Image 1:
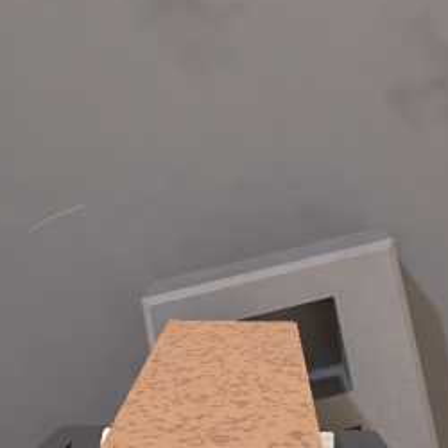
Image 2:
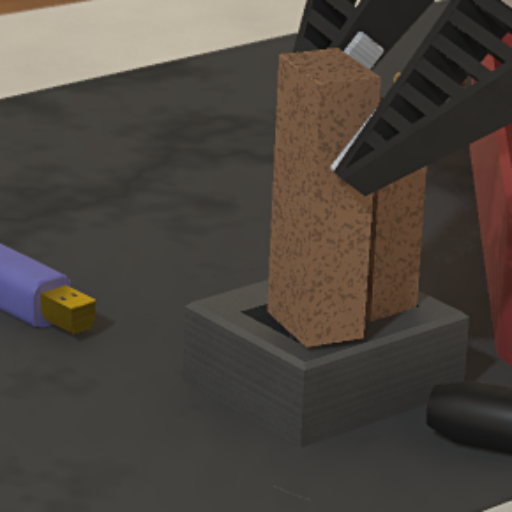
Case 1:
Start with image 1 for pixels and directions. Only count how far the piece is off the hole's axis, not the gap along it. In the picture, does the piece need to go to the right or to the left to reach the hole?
It needs to go to the right.
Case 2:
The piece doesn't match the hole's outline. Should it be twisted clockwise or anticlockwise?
anticlockwise
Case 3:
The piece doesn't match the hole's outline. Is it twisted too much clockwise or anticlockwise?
clockwise
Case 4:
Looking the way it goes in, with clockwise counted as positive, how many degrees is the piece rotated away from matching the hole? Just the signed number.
+15
